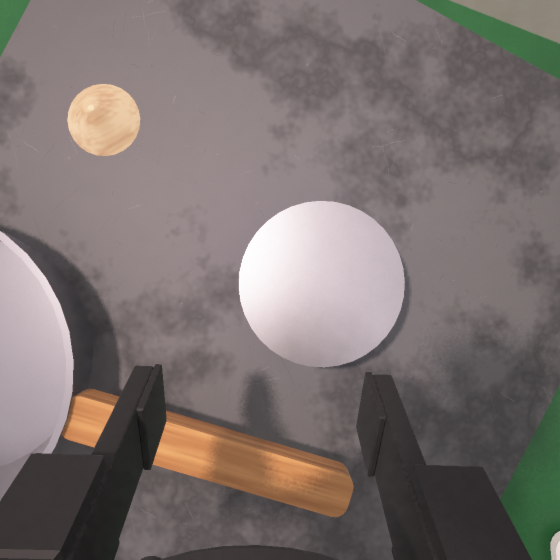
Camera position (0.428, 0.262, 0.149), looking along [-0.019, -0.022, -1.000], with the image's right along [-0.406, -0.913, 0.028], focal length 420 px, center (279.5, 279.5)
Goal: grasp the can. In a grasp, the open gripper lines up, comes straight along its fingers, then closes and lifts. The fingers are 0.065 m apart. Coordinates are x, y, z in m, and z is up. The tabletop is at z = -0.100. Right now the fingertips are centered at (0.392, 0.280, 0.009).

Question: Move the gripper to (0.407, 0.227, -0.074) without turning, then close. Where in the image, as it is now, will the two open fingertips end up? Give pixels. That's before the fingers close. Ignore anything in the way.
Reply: (283, 282) and (405, 287)

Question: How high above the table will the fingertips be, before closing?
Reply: 0.026 m

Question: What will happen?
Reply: A finger hits the can on the way in.

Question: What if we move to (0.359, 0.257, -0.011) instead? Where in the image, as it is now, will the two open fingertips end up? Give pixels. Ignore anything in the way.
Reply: (268, 430) and (437, 436)

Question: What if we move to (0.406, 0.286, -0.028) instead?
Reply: (160, 343) and (315, 349)

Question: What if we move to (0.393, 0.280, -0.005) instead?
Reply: (173, 380) and (351, 386)

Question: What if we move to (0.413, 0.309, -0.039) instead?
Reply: (111, 345) and (258, 350)
